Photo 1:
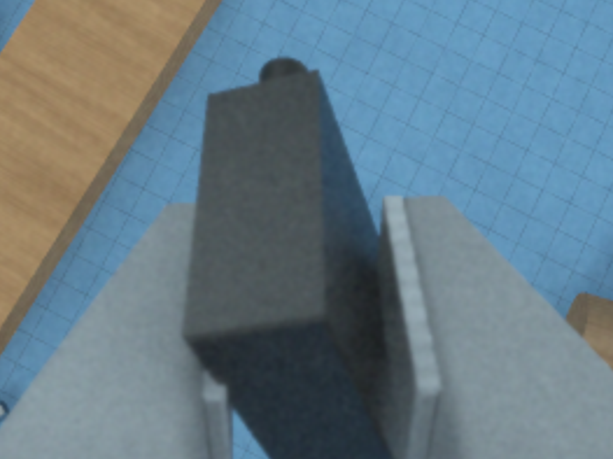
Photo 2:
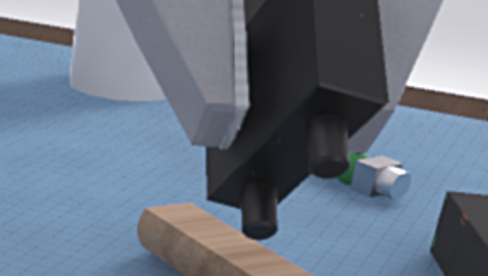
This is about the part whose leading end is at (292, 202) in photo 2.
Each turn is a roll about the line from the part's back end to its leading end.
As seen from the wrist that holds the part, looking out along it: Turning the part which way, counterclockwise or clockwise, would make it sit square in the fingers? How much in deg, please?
16.9° clockwise

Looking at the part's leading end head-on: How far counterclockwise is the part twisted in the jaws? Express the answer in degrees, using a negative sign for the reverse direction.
-16.9

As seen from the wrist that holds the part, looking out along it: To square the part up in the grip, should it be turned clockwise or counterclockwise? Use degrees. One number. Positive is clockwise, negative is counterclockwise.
+16.9

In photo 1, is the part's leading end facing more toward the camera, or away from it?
away

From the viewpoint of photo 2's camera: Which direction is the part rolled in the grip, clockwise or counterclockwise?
clockwise
